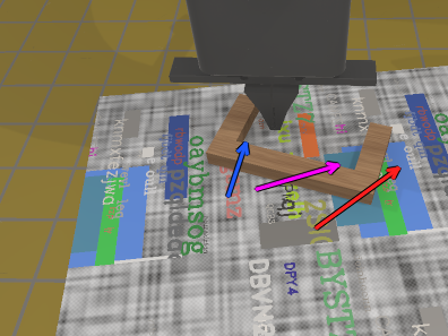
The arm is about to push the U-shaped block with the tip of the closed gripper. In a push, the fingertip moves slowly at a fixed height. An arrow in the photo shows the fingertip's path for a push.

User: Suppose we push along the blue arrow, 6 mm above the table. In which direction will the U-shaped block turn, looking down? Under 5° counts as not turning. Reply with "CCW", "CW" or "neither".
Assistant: CW
